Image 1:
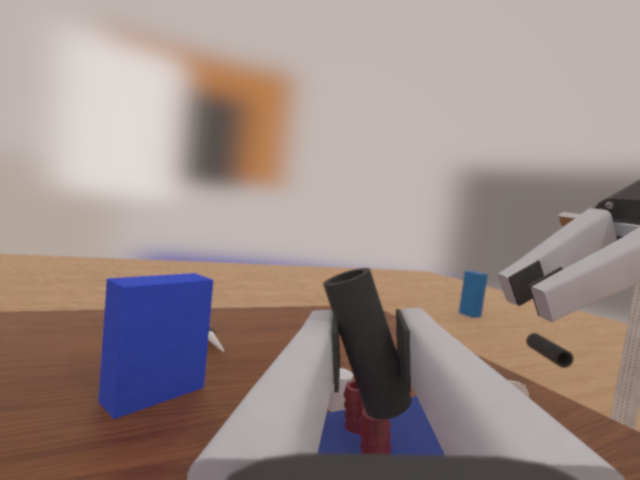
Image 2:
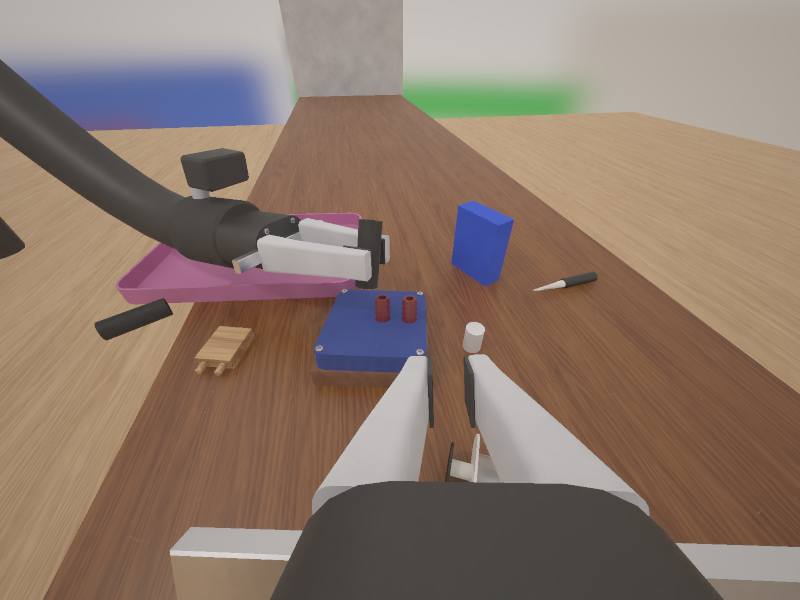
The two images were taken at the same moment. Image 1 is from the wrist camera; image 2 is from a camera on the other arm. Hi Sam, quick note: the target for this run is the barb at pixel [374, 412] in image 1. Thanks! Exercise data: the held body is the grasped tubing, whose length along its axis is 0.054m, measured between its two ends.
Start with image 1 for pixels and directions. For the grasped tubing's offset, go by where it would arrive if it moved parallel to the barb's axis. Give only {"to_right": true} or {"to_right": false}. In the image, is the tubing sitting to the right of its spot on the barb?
{"to_right": true}
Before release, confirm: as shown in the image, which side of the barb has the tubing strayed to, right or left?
Right
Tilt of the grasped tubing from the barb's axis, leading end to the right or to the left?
right
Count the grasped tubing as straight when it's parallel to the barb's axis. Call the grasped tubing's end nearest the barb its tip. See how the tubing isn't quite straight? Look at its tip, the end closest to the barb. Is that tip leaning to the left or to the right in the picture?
Right
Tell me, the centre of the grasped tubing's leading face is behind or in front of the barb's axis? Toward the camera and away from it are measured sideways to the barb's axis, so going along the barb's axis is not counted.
in front
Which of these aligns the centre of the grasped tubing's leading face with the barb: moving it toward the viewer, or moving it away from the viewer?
away
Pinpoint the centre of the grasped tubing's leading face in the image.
(388, 404)
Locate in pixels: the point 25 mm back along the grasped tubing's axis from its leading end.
(369, 346)
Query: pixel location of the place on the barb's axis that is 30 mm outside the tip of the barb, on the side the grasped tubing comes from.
(372, 346)
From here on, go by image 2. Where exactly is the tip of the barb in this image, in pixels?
(382, 297)
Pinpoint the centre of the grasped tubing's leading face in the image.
(366, 286)
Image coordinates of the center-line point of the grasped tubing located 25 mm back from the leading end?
(368, 256)
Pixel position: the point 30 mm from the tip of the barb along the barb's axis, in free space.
(381, 266)
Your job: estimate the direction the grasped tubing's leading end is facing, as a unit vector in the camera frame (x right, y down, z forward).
[-0.10, 0.96, 0.28]
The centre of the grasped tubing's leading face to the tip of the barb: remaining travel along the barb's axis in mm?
11.3 mm
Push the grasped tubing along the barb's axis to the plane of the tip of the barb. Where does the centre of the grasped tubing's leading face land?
(367, 297)
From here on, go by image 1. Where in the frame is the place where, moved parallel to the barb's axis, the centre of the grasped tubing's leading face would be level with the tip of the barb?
(389, 430)
